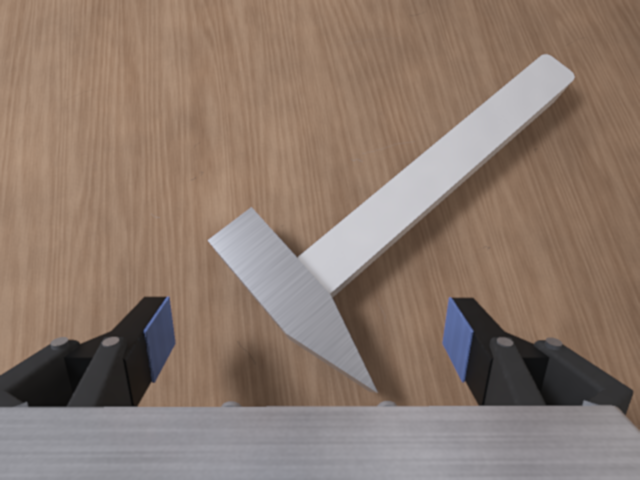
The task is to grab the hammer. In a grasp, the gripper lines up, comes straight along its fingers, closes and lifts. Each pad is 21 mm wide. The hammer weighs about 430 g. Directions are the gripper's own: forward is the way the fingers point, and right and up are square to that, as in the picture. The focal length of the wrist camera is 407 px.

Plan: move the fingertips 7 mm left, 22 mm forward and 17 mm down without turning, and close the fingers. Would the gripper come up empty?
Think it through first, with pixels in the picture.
Open fingertips: (177, 326) and (410, 327)
Their height above the table: 13 mm
Way in: clear.
The fingers overlap it by 25 mm from their tips.
Width at the pads: 38 mm
Once gripped, the pads press on it about 10° from head-on.
Weight: about 430 g
Center of mass: (306, 276)
The pads can hold that.
Answer: No

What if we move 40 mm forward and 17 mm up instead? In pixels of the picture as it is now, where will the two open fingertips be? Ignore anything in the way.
(196, 242) and (423, 244)

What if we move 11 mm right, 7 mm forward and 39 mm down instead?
(214, 388) and (454, 388)
